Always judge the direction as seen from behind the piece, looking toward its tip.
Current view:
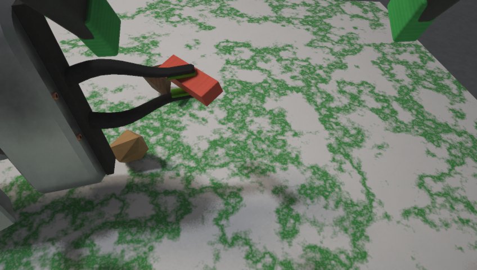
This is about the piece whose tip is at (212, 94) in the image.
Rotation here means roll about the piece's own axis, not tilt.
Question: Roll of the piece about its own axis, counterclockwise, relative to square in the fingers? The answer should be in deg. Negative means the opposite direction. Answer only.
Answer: -17

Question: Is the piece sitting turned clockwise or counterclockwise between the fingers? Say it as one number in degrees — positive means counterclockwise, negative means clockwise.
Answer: -17
